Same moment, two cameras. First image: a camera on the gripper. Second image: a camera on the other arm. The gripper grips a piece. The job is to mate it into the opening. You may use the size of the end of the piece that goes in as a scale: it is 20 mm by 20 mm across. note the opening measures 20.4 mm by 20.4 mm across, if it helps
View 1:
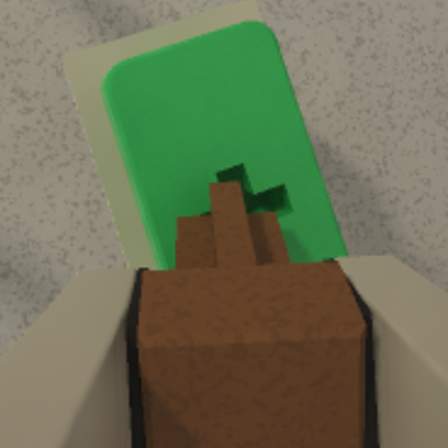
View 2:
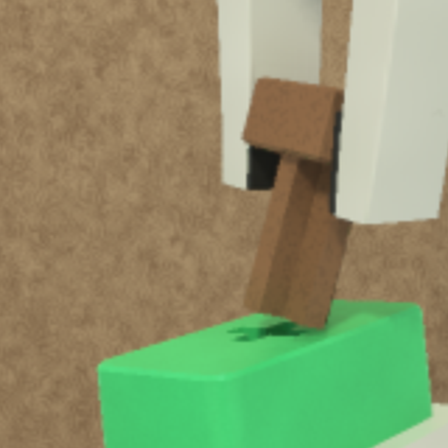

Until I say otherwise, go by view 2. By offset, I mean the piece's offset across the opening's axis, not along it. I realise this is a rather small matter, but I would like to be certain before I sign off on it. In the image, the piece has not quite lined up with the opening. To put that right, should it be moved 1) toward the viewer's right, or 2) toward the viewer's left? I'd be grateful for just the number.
2

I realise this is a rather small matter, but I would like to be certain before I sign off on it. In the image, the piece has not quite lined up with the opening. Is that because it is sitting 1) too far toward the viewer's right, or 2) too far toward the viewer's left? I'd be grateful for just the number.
1

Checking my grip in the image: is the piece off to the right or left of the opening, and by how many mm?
Right, 4.2 mm

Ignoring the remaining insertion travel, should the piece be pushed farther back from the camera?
Yes.

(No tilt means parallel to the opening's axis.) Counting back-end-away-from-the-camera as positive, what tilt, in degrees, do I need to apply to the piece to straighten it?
-3 degrees

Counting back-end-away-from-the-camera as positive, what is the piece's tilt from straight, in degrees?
3 degrees

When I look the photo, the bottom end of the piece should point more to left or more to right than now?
right
